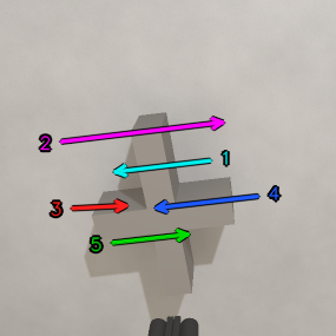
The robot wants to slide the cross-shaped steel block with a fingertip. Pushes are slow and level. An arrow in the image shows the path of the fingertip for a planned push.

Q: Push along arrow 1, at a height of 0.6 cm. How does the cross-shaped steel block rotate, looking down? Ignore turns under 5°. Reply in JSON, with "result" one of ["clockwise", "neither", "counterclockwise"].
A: {"result": "counterclockwise"}
